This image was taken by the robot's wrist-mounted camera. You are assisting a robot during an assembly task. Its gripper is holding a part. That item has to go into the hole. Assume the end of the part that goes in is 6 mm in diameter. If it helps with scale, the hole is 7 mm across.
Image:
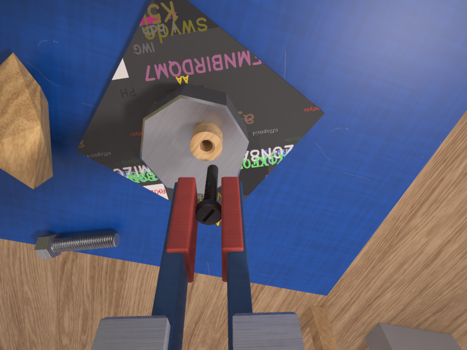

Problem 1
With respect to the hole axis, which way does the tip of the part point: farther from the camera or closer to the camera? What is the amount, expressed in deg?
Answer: Closer, 0.1°
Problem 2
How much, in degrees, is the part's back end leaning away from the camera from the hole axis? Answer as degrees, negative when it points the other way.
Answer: 0.1
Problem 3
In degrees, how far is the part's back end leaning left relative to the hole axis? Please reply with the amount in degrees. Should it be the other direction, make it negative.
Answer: 0.7
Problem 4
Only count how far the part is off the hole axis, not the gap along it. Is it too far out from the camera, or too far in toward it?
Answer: Too far out from the camera, 10 mm.
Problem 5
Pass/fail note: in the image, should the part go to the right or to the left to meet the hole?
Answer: To the left
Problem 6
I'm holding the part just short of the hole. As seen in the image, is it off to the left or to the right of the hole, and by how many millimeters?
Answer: To the right, 5 mm
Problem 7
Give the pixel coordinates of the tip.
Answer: (212, 168)
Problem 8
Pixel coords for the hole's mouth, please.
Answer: (206, 146)
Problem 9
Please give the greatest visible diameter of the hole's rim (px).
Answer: 13 px
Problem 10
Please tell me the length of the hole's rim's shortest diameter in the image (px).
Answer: 12 px
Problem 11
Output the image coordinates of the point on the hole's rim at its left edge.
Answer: (199, 146)
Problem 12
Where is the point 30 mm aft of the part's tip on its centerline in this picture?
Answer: (209, 202)
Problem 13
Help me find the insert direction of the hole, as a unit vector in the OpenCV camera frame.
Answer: [-0.03, -0.52, 0.85]
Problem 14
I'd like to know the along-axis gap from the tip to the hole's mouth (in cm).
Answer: 0.6 cm
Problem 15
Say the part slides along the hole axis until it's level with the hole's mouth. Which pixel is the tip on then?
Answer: (213, 163)
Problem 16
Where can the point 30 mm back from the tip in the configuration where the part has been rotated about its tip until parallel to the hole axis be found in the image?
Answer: (210, 202)
